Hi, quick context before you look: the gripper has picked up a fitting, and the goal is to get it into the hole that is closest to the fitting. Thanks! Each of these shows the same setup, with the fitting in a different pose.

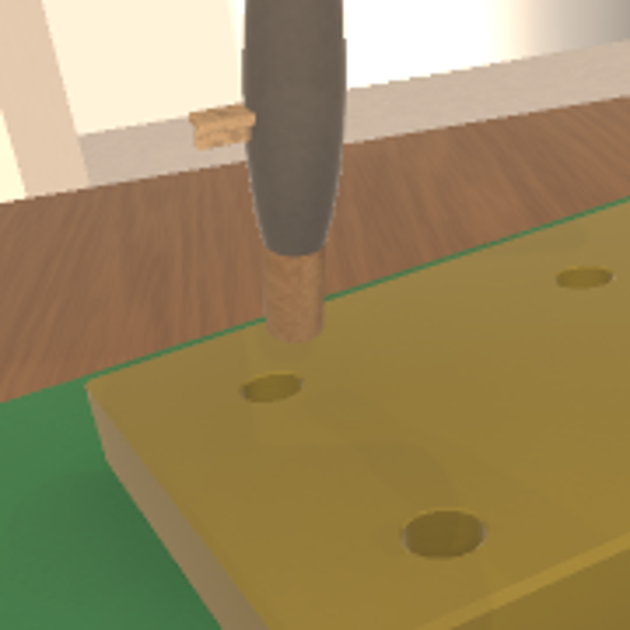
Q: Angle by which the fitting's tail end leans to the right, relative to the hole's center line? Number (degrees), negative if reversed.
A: 8
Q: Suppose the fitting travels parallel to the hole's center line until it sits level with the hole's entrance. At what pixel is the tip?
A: [303, 381]

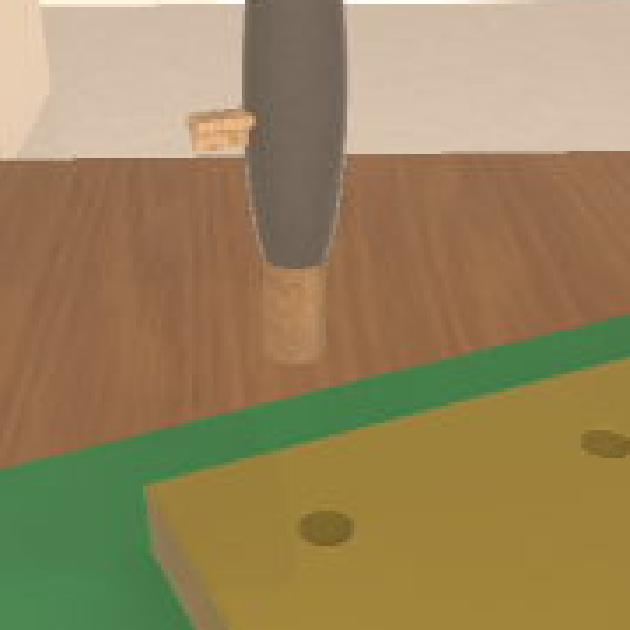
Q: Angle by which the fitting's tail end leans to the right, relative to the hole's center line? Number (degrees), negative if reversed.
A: 0
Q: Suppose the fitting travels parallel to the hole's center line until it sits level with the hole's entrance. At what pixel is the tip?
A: [294, 545]
